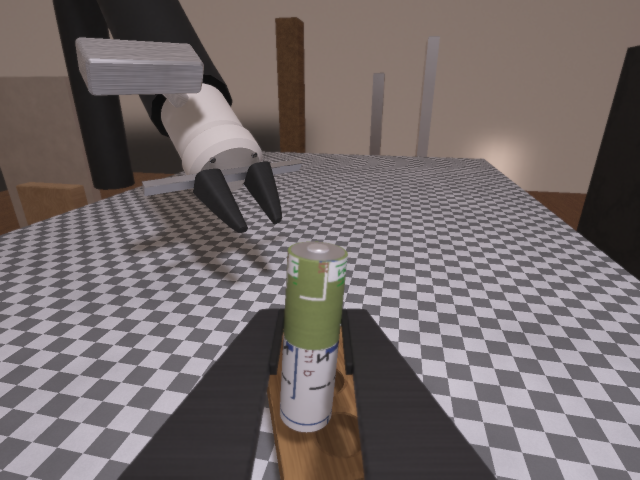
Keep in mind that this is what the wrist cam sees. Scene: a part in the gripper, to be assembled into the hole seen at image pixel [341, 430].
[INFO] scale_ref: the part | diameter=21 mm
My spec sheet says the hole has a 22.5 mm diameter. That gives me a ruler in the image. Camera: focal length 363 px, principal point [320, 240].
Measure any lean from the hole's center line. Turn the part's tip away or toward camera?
away

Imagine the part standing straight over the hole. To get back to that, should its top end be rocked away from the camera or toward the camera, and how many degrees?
Toward the camera, 4 degrees.

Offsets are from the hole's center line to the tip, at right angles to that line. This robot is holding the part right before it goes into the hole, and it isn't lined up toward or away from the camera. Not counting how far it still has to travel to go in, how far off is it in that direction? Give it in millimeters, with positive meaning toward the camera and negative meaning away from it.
+5 mm

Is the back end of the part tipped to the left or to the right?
right

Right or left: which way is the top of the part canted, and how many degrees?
Right, 4 degrees

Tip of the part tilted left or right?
Left

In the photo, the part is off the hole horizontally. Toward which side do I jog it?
The right side

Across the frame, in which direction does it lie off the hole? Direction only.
left

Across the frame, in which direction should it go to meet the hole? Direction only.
right
